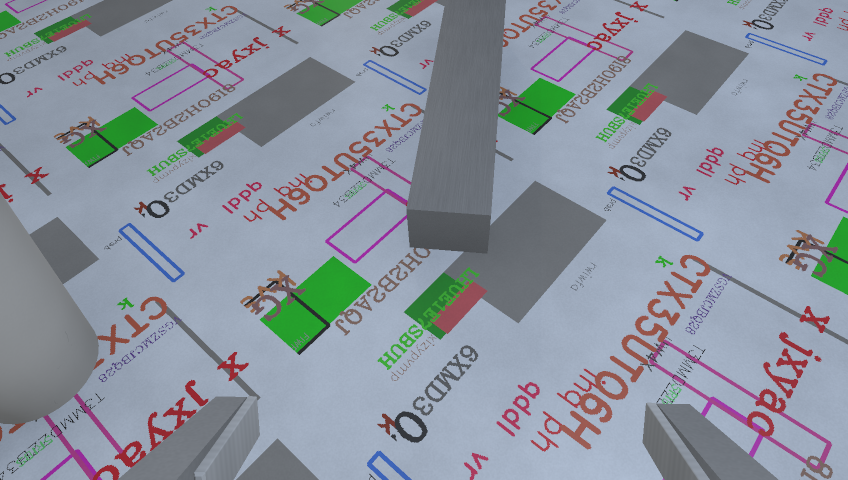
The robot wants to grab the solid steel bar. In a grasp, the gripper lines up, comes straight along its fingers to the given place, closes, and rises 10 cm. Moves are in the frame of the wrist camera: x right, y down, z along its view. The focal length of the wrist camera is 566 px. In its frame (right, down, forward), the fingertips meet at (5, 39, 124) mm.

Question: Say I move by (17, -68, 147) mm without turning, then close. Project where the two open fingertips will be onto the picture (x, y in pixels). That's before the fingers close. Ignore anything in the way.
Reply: (384, 180) and (560, 179)

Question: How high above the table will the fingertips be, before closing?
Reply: 14 mm

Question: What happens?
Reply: It swings in the fingers, since they grip too far from its center of mass.
